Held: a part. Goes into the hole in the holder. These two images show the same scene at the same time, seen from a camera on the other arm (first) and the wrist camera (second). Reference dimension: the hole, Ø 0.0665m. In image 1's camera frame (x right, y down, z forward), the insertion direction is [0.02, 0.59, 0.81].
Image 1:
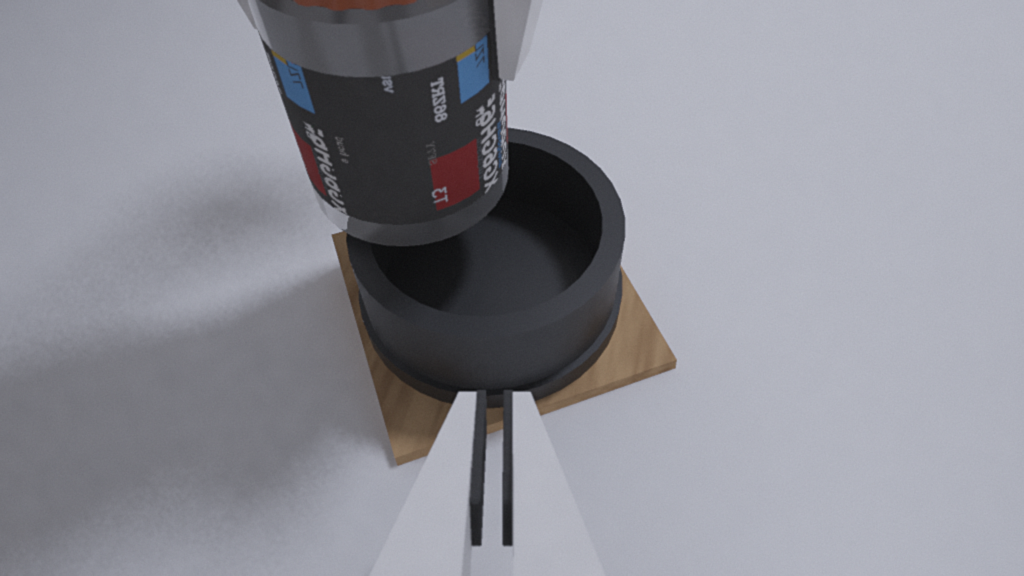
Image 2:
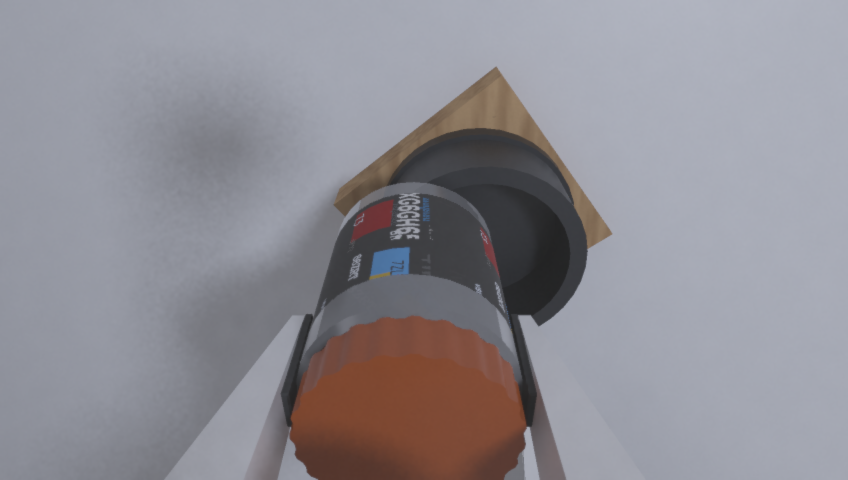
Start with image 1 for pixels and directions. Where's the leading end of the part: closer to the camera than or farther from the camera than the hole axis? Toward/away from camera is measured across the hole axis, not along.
Farther

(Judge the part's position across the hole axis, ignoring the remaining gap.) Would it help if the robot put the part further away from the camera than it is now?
No

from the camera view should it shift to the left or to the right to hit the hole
to the right

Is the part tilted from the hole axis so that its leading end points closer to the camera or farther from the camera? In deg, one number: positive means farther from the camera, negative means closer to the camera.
0

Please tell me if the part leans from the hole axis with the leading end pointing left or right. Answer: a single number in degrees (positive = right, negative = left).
-1

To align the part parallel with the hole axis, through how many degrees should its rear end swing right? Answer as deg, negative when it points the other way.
-1
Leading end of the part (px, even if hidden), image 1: [412, 176]
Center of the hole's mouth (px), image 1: [485, 219]
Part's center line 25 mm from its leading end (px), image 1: [400, 108]
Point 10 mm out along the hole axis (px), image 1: [483, 195]
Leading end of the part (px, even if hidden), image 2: [414, 250]
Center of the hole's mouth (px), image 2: [481, 263]
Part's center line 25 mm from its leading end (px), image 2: [413, 290]
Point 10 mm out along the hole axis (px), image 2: [484, 279]
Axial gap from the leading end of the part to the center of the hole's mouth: 0.0028 m
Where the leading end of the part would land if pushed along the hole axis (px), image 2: [414, 246]
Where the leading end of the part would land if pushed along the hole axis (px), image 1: [413, 182]
